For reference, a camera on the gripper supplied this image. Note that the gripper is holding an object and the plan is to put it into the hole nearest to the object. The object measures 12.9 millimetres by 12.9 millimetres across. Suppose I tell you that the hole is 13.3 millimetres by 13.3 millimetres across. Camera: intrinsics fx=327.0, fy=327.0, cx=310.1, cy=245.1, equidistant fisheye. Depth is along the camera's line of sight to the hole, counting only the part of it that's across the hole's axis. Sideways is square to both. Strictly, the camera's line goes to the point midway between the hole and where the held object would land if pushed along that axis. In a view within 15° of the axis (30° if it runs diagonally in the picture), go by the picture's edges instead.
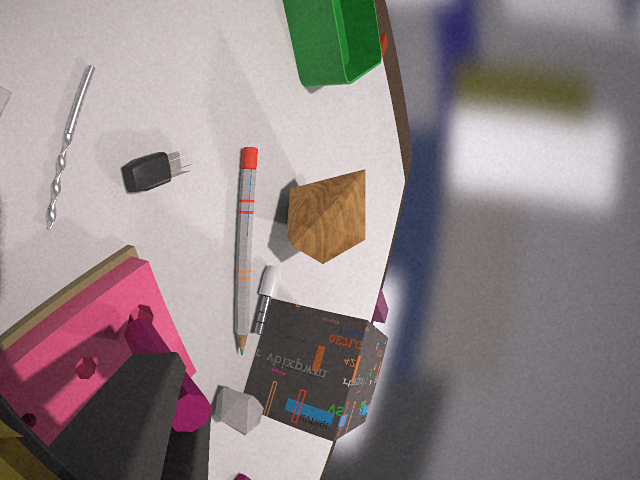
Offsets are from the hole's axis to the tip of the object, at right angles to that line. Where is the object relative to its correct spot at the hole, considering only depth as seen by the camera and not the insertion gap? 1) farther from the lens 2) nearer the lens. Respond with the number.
2
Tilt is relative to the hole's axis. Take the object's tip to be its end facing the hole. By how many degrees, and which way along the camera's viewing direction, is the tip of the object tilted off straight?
17° away from the camera
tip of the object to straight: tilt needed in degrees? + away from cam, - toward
-17°
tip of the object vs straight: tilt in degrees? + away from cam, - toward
+17°
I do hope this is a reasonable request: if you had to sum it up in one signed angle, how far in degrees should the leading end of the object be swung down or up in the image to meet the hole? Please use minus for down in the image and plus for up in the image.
-14°
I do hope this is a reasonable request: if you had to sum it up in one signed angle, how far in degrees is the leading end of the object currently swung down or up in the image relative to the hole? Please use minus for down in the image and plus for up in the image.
+14°
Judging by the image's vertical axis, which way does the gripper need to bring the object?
Up
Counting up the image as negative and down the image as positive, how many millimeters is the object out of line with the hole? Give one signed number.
+5 mm
